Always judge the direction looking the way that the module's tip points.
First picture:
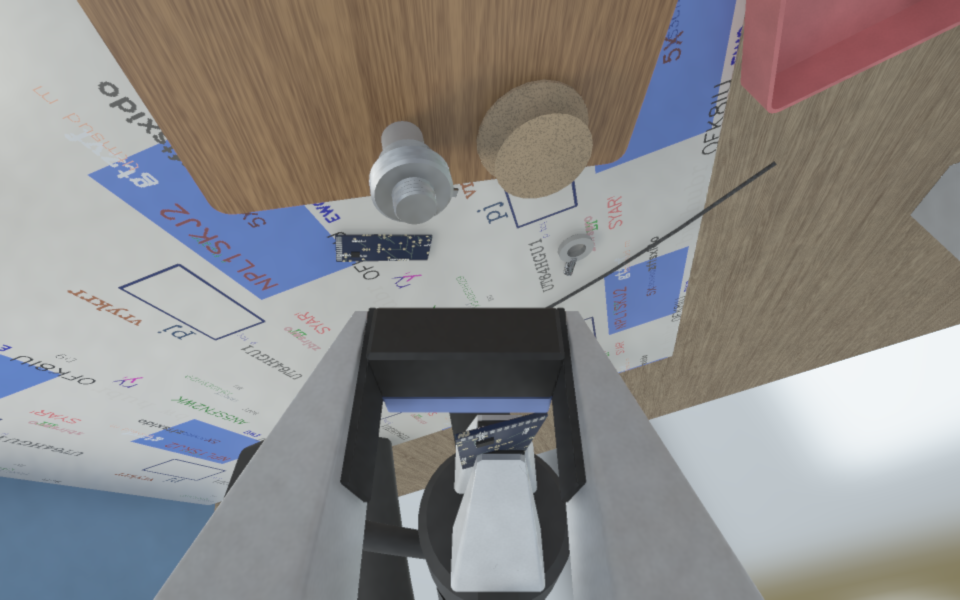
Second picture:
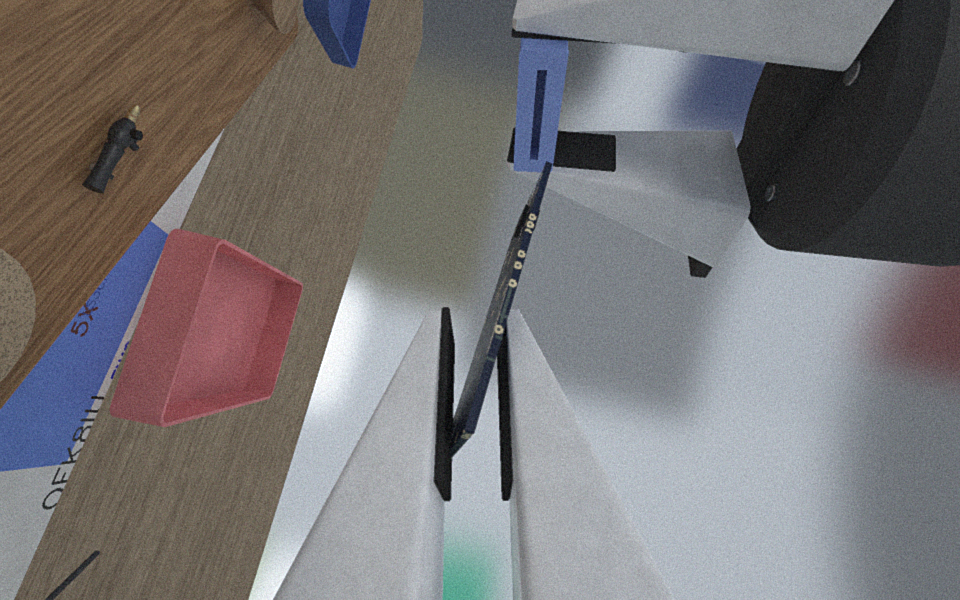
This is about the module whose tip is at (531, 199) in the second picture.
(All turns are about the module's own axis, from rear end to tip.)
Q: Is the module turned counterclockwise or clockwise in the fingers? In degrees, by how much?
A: 15 degrees clockwise
